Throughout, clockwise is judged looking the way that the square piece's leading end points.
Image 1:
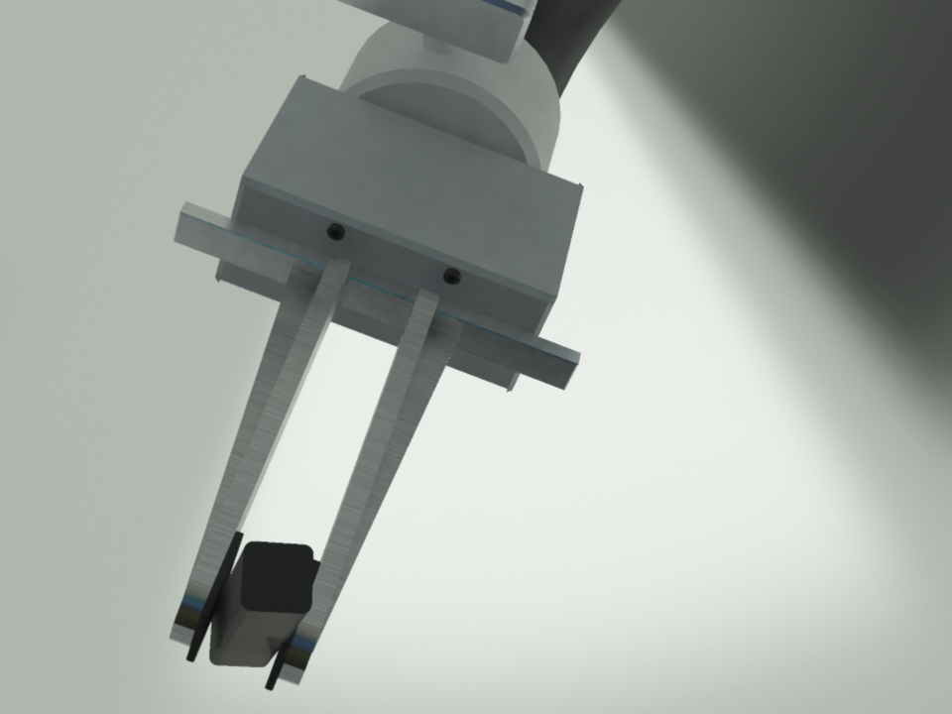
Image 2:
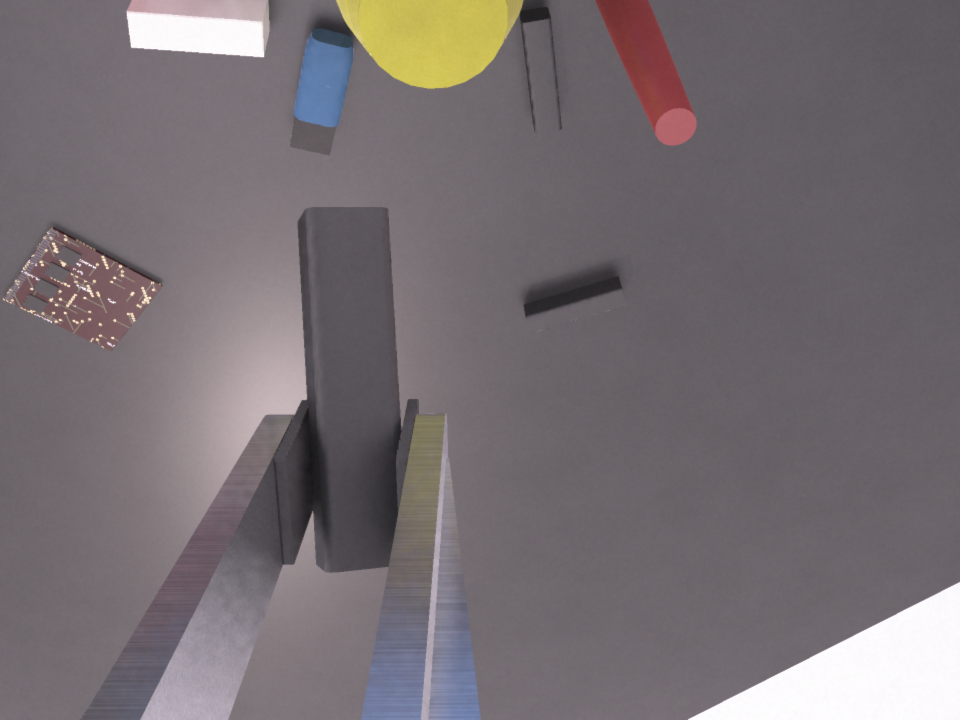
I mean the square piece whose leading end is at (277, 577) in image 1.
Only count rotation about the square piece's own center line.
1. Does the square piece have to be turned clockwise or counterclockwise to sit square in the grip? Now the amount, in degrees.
17.9 deg counterclockwise
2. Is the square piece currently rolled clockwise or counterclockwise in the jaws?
clockwise
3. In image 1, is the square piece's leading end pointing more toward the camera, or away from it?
toward
